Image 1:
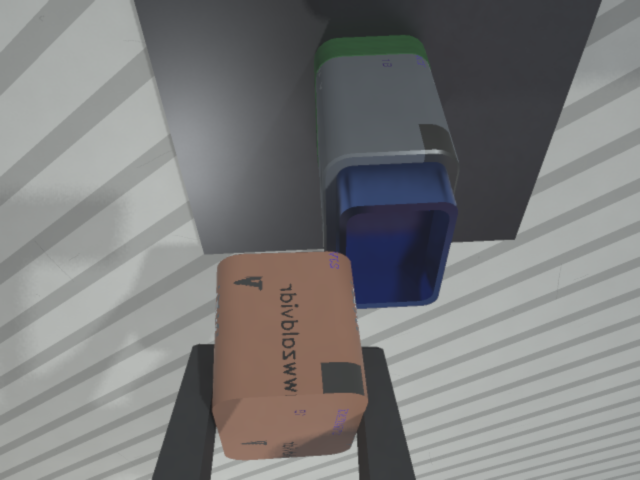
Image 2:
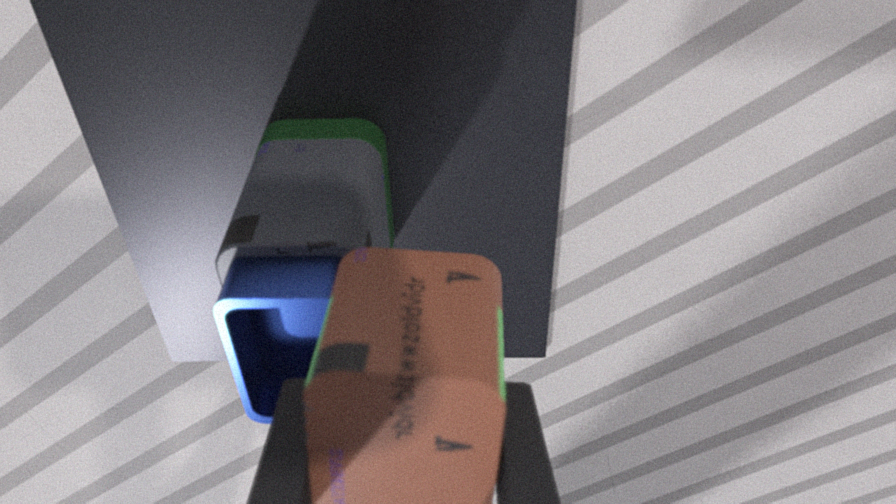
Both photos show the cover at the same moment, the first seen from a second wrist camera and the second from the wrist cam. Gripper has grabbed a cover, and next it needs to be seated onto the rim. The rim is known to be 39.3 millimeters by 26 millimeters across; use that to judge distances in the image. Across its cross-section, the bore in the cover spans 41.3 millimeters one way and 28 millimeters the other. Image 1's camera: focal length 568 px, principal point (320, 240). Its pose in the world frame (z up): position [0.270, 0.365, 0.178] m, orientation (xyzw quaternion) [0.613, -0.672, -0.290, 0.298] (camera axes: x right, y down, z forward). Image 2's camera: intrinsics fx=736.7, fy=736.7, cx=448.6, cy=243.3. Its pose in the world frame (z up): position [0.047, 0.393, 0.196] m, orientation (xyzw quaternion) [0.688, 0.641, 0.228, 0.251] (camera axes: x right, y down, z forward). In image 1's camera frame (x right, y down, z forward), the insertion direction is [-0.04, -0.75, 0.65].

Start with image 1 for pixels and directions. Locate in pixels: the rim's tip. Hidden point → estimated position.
(393, 261)
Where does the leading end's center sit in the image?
(283, 300)
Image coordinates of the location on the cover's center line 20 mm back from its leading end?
(287, 377)
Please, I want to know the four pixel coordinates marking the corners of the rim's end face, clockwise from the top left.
(339, 206), (461, 201), (436, 305), (339, 310)
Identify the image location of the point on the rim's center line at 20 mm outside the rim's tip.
(405, 333)
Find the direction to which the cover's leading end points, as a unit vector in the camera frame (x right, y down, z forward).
[-0.08, -0.82, 0.57]
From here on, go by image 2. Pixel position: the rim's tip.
(292, 366)
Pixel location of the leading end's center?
(417, 340)
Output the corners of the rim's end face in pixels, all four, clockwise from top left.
(209, 299), (342, 298), (363, 423), (249, 424)
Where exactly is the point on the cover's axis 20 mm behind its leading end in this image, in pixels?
(408, 416)
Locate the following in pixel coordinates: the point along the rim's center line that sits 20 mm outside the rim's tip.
(274, 447)
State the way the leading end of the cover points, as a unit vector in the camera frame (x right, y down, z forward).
[0.04, -0.56, 0.83]
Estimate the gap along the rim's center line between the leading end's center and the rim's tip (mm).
3
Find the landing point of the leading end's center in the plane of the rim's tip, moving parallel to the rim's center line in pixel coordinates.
(418, 330)
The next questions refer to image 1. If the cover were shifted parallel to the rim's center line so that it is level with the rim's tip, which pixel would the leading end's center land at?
(283, 292)
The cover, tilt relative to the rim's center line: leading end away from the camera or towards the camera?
Towards
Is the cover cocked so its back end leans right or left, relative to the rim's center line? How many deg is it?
1° right
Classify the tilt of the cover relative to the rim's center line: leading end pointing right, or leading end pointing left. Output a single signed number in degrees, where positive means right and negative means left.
-1
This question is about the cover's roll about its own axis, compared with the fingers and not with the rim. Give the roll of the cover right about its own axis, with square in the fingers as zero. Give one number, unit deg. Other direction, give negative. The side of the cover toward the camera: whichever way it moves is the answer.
0
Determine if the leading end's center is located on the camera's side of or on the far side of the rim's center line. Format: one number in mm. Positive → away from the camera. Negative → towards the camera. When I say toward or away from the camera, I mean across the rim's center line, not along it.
9
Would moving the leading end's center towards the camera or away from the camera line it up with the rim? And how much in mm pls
9 mm towards
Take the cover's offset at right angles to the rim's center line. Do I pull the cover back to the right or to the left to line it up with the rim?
right
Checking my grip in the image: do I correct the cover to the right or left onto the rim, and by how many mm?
Right, 28 mm
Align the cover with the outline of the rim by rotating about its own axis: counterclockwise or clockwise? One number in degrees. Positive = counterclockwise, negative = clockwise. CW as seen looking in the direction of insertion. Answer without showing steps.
4
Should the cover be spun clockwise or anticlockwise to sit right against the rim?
anticlockwise
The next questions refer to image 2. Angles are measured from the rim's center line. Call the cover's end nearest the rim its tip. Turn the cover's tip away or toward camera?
toward
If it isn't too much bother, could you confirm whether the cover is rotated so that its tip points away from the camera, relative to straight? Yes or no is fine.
Yes
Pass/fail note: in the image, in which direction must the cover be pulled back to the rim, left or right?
Left
